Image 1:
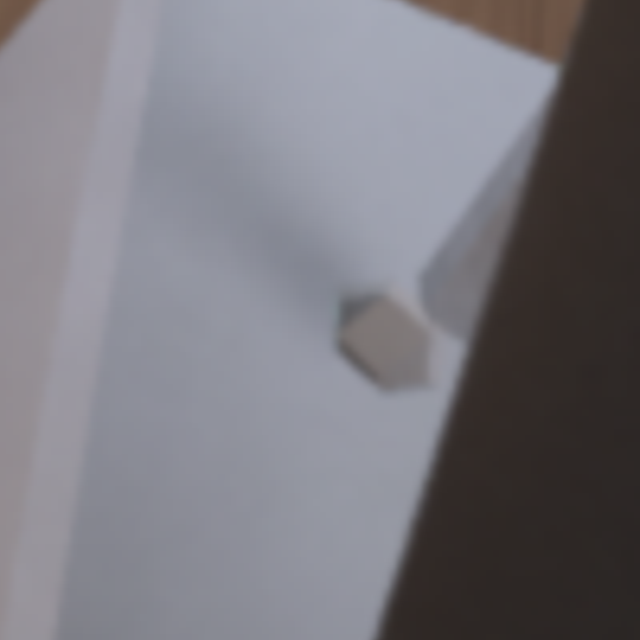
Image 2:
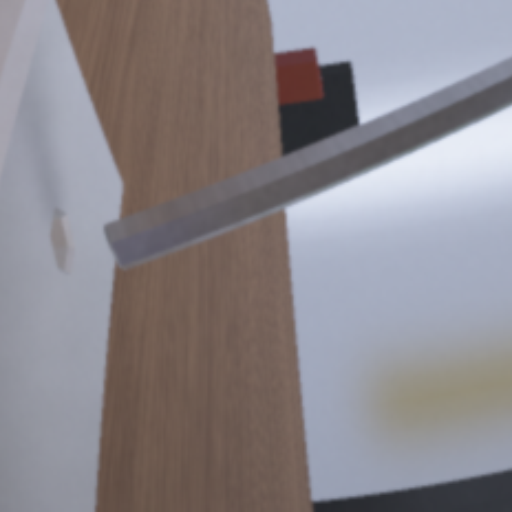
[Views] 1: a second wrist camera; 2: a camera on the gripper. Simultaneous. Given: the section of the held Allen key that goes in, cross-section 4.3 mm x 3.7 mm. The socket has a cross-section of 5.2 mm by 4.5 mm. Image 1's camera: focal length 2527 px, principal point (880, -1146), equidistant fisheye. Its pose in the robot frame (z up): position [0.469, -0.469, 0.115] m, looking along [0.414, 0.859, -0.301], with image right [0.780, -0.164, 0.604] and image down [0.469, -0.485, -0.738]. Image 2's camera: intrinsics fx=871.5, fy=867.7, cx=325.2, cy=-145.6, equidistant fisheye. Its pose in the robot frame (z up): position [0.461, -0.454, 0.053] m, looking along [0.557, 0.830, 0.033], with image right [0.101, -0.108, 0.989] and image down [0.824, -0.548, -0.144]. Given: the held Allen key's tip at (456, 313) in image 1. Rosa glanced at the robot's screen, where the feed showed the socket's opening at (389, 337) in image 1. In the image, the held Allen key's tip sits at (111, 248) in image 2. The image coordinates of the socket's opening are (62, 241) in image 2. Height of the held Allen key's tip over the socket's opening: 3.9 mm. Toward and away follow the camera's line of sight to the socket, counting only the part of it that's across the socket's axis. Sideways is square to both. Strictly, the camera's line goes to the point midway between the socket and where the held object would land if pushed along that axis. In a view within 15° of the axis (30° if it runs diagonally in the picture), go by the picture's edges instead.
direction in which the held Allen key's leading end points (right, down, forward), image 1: [-0.53, 0.85, 0.01]
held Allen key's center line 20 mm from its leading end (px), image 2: (336, 160)
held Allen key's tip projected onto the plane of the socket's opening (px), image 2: (66, 251)
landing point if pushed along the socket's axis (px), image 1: (409, 350)
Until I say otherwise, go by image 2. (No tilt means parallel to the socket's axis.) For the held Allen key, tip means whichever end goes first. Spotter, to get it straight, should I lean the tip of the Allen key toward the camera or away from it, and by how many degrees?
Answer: Away from the camera, 11°
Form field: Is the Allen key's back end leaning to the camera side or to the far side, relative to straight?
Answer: The back end leans 11° to the far side.
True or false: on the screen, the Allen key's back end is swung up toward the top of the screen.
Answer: True
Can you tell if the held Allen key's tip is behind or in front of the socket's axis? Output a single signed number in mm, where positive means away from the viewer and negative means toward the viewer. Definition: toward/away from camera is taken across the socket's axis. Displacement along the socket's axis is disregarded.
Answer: 1
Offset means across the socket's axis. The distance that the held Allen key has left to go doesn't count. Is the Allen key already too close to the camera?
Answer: No
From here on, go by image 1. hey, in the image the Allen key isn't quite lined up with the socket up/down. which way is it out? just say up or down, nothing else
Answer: down
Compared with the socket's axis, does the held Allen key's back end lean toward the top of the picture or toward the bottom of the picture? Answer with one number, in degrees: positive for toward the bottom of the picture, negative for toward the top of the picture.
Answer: -13
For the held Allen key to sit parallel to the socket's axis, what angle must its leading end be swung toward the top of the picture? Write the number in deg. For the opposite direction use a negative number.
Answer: 13
